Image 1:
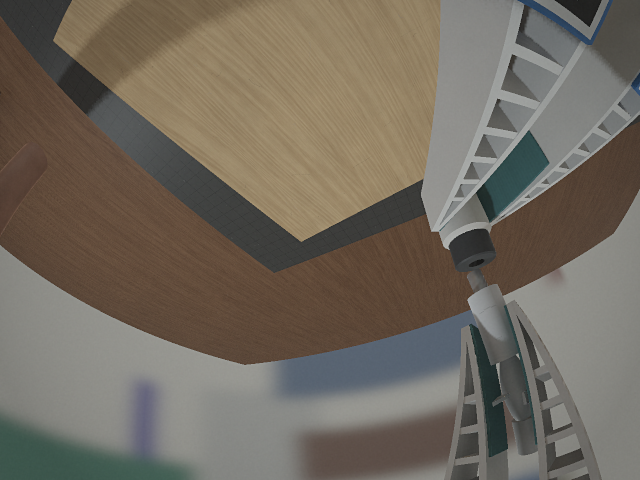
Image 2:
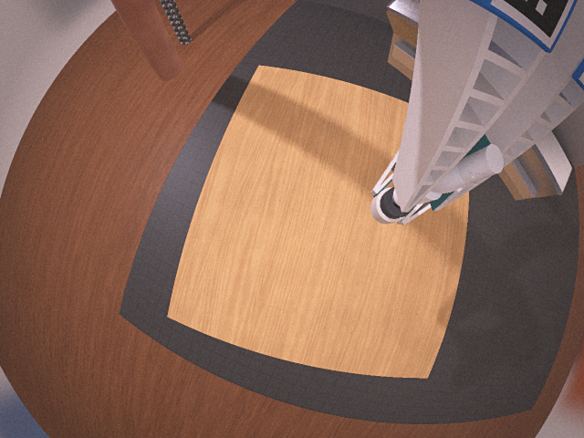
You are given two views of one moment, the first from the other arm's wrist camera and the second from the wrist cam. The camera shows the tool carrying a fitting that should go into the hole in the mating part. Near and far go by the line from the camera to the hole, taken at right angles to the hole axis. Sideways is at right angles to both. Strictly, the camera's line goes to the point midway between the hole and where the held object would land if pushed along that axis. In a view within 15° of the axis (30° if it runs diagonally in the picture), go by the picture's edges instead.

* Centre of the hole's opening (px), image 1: [476, 263]
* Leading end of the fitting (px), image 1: [473, 272]
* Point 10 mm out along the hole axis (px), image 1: [486, 295]
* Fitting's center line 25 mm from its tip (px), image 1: [506, 353]
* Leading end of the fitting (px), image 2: [396, 198]
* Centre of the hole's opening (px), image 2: [398, 201]
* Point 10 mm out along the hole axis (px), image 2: [406, 197]
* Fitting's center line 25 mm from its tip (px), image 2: [429, 185]
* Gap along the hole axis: 2.6 mm
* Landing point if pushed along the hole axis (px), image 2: [395, 199]
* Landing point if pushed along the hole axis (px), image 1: [470, 264]
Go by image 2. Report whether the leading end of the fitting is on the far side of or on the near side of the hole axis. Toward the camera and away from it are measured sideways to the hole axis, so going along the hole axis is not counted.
Near side
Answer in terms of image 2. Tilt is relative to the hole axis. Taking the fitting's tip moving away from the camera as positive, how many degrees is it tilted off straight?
-8°
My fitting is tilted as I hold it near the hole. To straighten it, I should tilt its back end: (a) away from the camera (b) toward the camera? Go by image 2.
b
